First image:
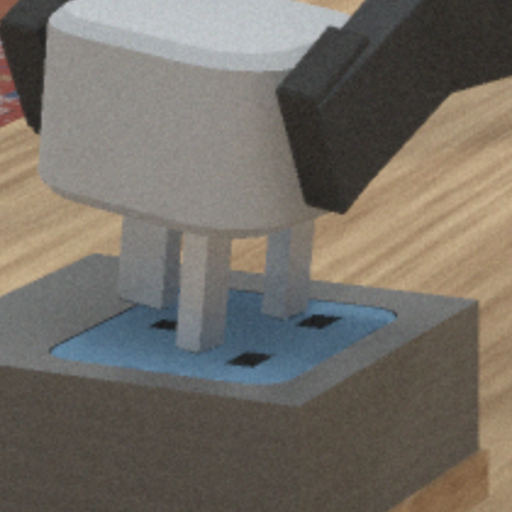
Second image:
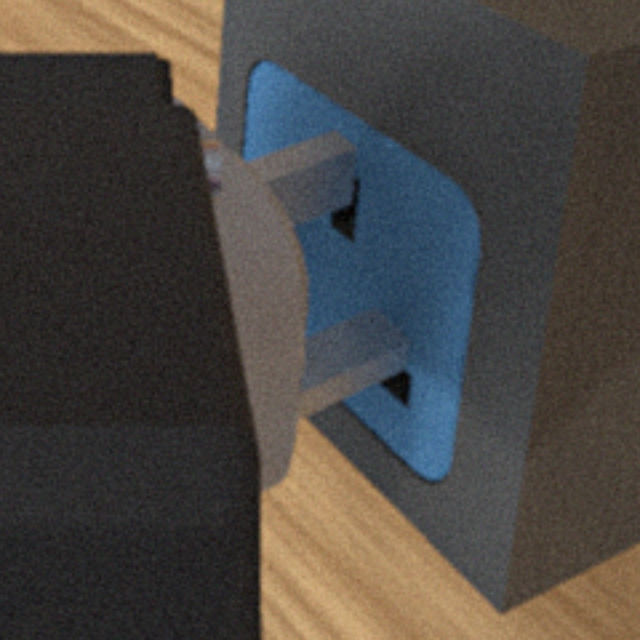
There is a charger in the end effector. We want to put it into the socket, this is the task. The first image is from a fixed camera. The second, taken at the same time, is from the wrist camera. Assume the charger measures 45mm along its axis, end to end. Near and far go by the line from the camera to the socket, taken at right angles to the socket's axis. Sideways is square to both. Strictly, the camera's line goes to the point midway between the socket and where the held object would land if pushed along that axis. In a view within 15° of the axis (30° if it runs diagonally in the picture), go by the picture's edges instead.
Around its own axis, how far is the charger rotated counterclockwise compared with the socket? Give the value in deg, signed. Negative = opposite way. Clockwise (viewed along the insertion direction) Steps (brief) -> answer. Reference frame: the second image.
Across its tip, its midline runs from x=273, y=153 to x=420, y=289
Matched to the socket, that would run from x=272, y=163 to x=421, y=277
So it's rolled about 6° clockwise
=> -6
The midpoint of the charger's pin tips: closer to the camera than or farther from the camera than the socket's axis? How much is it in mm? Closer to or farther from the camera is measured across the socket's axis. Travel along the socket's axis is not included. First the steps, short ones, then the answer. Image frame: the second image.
The second image: tip at x=341, y=216, socket at x=339, y=257
The first image: tip at x=188, y=315, socket at x=225, y=332
Let g be the gap along the axis, d the offset away from the second image's camera, and s the offset downward in the second image
s ≈ -4.5 mm
In the second image it looks -1.8 mm out along the axis: 0.83 g + 0.56 d + 0.01 s = -1.8
In the first image it looks 2.6 mm out along the axis: 0.96 g - 0.27 d + 0.05 s = 2.6
Solving: g = 1.5 mm, d = -5.3 mm
=> closer, 5.3 mm
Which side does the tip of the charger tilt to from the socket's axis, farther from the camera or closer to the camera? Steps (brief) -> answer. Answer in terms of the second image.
If it were straight, the charger would be seen about 55° from end-on
It's seen about 59° from end-on
Its back end leans 59 - 55 = 4° farther from the camera, so its tip points closer to the camera
=> closer
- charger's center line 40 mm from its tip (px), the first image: x=209, y=50
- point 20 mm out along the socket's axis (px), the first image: x=224, y=198
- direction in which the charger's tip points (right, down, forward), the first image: [-0.08, 0.96, 0.25]
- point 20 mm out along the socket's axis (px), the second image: x=201, y=300
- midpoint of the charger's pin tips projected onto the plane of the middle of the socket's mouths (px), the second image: x=351, y=213
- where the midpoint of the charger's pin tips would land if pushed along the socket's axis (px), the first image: x=188, y=325
